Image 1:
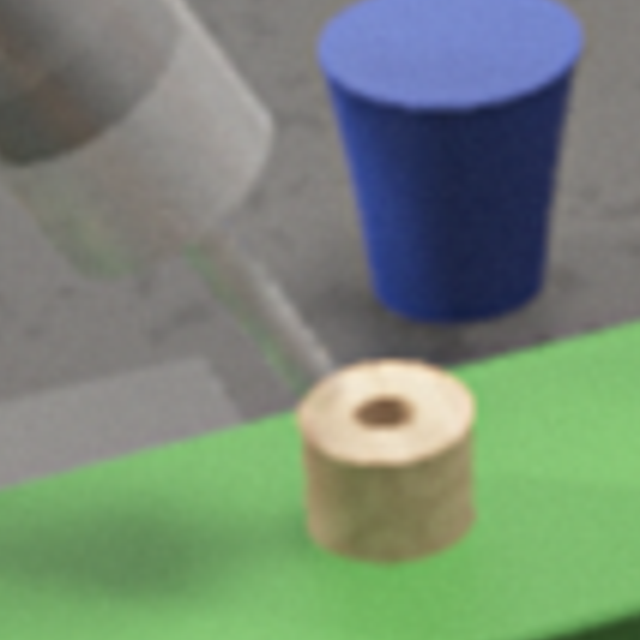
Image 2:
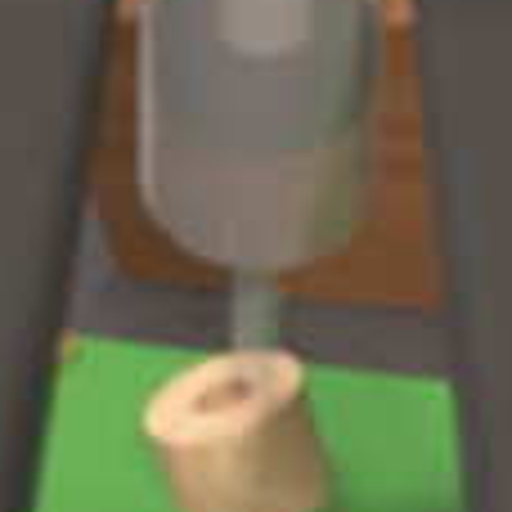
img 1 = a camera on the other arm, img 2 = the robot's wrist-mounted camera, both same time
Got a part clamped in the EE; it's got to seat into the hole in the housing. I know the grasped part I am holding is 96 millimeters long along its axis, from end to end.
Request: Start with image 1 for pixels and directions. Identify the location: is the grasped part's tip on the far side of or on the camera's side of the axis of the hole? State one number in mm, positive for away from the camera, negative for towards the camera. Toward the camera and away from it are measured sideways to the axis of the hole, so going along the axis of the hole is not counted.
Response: -2
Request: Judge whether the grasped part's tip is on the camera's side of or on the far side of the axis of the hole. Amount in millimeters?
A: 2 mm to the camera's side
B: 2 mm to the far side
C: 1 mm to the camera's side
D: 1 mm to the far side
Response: A
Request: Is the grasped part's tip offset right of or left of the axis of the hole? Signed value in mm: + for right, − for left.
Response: -4
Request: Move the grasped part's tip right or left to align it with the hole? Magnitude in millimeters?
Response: Right, 4 mm
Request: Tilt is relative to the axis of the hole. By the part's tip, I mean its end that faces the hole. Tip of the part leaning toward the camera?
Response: No
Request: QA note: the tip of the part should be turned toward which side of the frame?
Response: Left
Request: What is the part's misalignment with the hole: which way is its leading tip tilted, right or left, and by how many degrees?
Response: Right, 29 degrees
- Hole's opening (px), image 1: (385, 412)
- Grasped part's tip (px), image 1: (328, 396)
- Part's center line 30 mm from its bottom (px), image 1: (113, 121)
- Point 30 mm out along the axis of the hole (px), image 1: (365, 76)
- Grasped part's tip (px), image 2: (254, 370)
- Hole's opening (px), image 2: (222, 395)
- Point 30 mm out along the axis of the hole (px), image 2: (116, 78)
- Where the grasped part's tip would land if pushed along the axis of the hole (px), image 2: (264, 401)
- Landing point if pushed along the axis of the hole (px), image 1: (330, 427)
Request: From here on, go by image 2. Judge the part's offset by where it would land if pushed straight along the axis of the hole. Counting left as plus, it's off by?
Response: -3 mm
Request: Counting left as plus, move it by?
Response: 3 mm
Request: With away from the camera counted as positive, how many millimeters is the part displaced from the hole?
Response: -3 mm
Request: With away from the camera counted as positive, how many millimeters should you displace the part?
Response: 3 mm
